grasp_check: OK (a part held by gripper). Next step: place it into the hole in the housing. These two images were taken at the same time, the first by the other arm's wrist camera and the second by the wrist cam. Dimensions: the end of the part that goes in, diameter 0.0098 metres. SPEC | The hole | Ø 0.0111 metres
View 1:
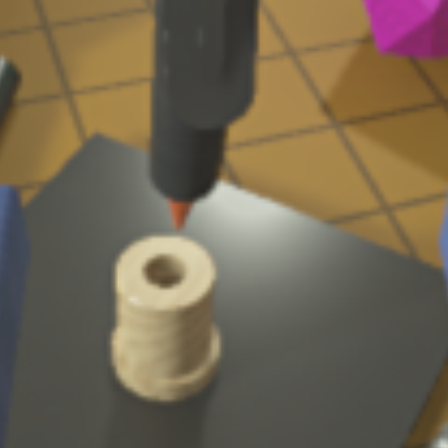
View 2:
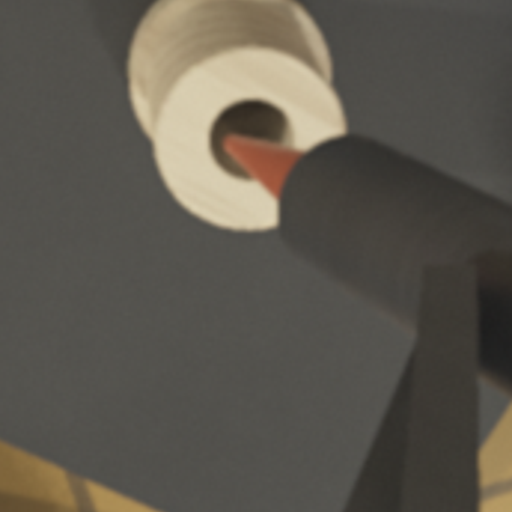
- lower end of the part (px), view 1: (179, 226)
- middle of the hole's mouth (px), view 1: (165, 270)
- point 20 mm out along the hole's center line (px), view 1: (164, 214)
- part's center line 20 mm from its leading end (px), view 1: (182, 189)
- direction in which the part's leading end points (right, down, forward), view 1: [-0.04, 0.54, 0.84]
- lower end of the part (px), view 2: (231, 142)
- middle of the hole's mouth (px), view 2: (251, 139)
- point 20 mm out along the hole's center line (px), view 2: (267, 188)
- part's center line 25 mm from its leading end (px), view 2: (325, 194)
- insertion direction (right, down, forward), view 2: [-0.22, -0.34, 0.92]
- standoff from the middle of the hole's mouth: 12.2 mm
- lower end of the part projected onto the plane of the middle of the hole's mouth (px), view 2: (223, 114)
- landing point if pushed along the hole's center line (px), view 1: (179, 260)
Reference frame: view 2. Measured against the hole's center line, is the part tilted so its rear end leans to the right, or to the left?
right
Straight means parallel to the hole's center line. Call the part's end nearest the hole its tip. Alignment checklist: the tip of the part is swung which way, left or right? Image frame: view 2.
left
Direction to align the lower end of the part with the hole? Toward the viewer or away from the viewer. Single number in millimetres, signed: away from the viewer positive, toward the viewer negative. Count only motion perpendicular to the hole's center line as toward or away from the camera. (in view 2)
4.2
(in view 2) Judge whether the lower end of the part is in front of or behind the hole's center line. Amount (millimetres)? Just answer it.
4.2 mm in front
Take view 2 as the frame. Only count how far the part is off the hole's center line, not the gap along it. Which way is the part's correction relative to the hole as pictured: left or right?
Right
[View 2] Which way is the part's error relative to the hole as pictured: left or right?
Left
